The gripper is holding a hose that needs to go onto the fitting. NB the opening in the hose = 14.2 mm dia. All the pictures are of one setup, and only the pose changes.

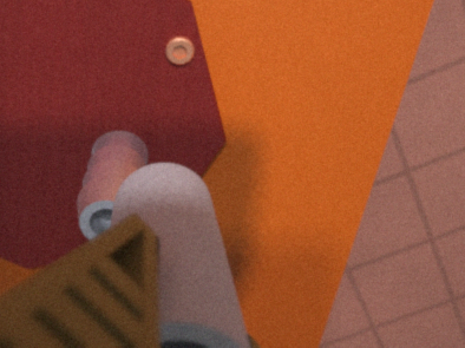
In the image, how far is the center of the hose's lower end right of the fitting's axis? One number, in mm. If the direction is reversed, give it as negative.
+10.3
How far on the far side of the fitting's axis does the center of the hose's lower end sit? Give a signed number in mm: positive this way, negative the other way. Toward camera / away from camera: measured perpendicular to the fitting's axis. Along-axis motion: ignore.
-8.0
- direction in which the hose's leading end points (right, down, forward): [-0.09, -0.19, 0.98]
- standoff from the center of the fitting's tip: 4.2 mm

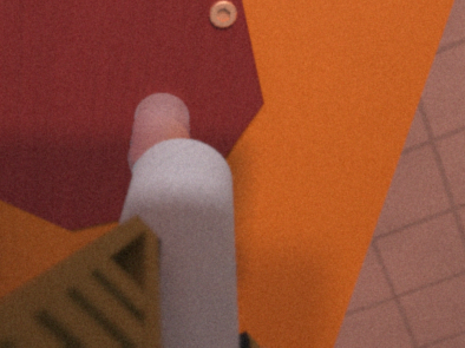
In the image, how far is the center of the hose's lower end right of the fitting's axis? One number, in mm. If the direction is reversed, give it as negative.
+4.7
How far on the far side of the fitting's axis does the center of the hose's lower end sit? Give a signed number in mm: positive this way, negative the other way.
-5.5
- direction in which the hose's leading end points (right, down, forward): [0.04, -0.35, 0.94]
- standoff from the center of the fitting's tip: 10.8 mm
